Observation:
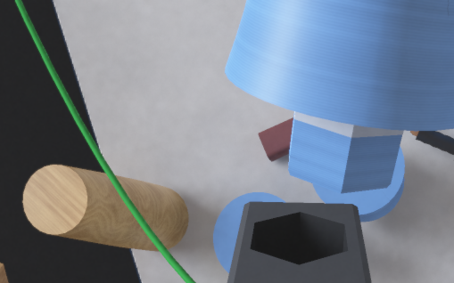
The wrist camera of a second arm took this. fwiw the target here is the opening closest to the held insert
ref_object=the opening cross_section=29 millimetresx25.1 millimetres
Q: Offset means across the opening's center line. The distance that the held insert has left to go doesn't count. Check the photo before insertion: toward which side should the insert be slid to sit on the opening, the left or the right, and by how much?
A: The left, 9 mm
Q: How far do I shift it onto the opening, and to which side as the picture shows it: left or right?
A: 9 mm to the left
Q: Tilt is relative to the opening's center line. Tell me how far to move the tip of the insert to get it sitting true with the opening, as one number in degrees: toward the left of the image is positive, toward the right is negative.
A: -6.6°
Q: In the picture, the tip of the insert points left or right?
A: left
